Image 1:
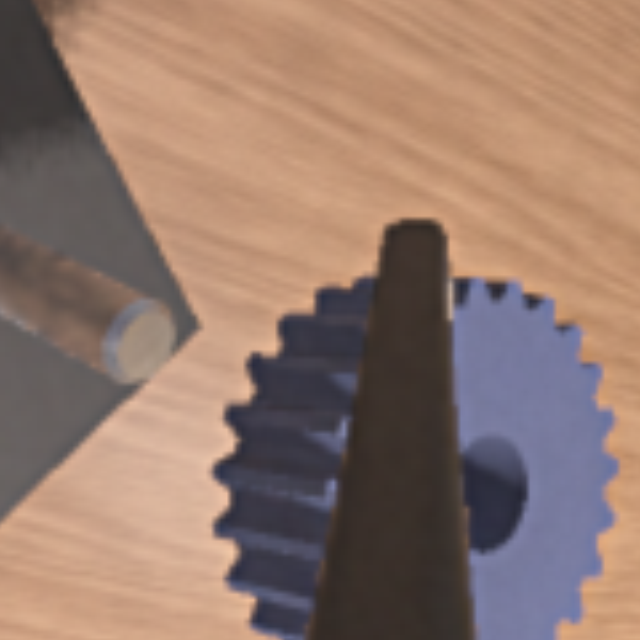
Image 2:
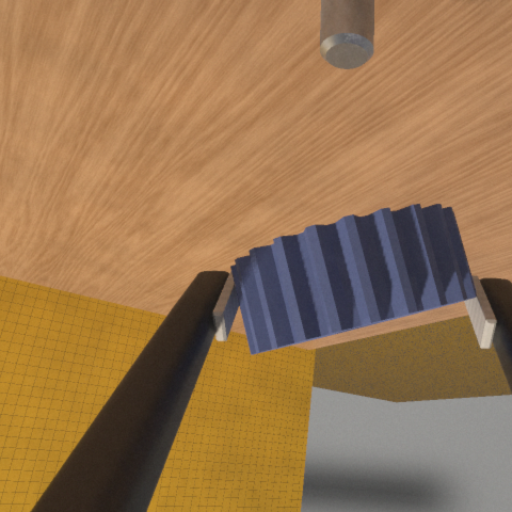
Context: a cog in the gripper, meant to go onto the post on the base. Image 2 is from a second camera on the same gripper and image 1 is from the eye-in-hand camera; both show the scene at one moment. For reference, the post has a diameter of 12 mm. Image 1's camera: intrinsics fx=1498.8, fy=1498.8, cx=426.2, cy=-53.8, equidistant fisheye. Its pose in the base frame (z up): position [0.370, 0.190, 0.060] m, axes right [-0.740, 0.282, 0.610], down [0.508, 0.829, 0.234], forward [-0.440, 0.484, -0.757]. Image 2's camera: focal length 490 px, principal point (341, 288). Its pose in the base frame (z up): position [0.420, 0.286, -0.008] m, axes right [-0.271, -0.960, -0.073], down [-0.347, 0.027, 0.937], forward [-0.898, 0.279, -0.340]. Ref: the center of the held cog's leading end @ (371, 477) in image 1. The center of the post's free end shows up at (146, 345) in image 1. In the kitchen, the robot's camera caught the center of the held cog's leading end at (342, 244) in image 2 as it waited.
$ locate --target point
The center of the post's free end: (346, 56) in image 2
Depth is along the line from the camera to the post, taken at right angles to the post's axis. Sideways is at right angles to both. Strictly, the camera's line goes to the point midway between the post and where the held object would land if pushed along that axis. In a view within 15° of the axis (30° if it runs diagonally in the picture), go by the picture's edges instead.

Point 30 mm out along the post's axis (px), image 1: (305, 424)
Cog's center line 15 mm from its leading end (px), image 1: (473, 492)
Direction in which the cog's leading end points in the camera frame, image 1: [-0.73, 0.14, 0.67]
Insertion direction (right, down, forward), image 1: [-0.74, -0.13, 0.66]
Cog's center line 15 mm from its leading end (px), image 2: (361, 315)
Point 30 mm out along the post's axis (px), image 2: (344, 186)
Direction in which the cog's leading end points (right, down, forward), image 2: [-0.25, -0.96, 0.10]
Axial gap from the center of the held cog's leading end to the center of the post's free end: 43.3 mm
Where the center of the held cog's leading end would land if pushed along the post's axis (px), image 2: (346, 48)
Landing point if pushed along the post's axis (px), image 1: (130, 355)
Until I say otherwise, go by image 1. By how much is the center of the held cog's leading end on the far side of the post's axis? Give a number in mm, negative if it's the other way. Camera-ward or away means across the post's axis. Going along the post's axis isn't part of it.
-1.7
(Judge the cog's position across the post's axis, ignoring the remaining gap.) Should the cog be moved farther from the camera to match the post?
Yes
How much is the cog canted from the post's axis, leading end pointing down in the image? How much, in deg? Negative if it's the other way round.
13
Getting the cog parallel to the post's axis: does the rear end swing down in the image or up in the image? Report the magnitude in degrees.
Down, 13°
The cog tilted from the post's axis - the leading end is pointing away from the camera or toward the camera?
Away
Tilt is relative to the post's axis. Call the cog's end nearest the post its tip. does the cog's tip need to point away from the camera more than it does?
no
